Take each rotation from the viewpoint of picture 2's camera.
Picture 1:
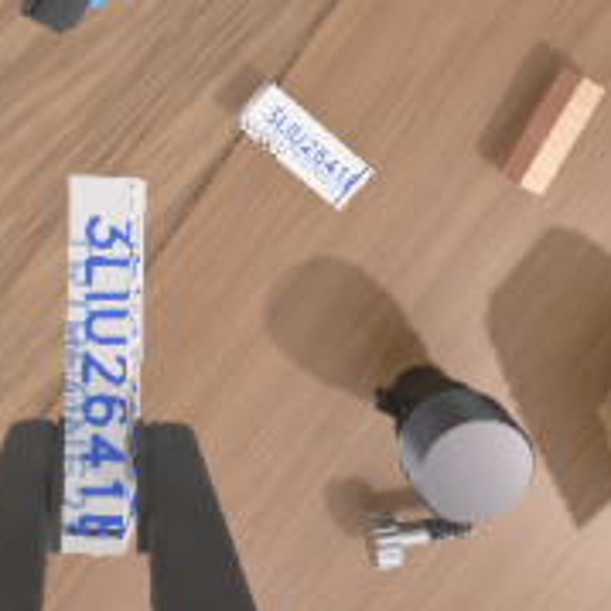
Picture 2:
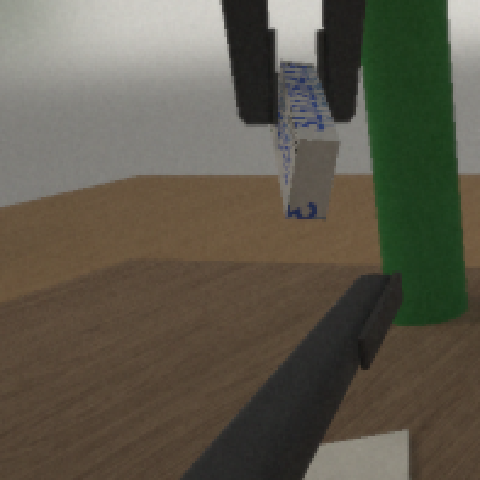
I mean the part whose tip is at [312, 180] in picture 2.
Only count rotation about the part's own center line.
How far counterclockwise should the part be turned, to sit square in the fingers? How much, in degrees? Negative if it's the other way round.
7

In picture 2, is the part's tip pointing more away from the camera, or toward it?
Toward

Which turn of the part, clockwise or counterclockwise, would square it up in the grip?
Counterclockwise
